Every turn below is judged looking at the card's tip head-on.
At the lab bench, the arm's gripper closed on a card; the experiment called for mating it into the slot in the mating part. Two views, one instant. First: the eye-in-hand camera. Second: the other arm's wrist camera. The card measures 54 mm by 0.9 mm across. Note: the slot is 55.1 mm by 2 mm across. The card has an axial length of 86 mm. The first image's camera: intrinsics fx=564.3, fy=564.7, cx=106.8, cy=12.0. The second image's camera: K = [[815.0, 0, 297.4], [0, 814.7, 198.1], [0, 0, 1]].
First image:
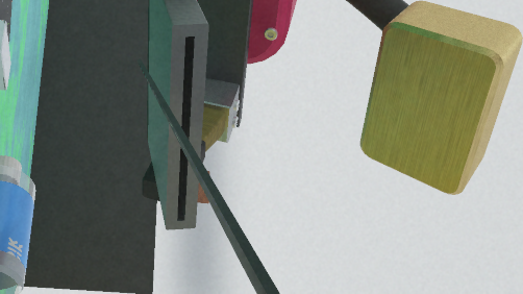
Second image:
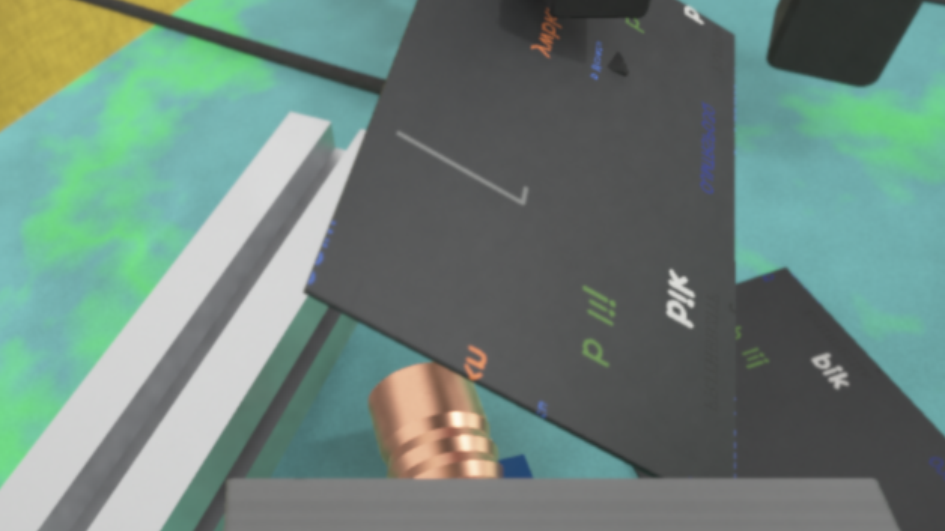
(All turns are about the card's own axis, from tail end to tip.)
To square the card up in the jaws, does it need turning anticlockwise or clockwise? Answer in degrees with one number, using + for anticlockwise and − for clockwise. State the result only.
27
